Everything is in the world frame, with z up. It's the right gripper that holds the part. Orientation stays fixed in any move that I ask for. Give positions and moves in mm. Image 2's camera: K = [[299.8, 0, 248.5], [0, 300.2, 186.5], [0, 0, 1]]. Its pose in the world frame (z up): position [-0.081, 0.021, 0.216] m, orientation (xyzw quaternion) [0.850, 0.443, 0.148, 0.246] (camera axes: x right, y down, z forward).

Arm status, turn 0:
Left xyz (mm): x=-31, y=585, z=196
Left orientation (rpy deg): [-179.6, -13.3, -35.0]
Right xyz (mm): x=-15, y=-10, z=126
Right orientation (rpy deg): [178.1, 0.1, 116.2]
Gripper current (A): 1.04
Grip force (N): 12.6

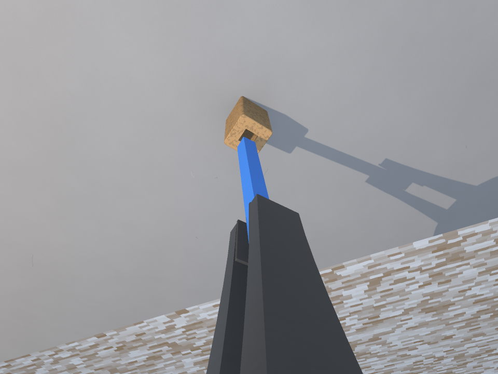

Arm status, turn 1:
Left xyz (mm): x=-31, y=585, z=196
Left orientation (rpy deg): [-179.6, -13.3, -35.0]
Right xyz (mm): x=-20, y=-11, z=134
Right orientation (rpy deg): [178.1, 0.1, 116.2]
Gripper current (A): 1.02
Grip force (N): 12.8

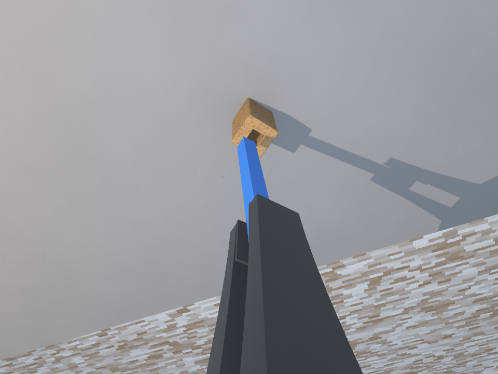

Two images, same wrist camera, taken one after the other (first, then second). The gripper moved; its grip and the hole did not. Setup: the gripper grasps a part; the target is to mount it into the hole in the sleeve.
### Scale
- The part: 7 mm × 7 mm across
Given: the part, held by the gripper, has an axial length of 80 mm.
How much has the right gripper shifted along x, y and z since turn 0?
x=-5, y=-1, z=8

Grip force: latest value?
12.8 N

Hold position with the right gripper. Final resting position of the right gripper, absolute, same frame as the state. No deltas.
x=-20, y=-11, z=134
